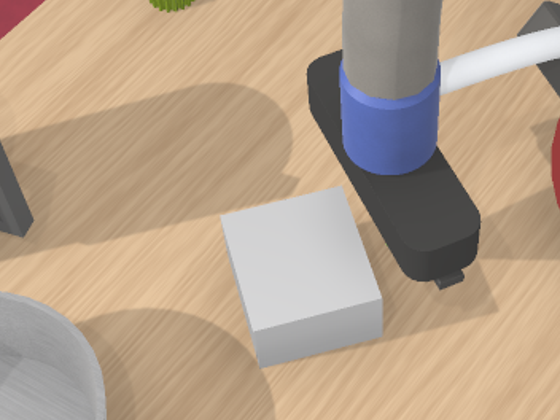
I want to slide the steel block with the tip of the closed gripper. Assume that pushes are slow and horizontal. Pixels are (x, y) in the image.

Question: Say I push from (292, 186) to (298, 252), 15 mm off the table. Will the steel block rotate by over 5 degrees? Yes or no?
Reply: No
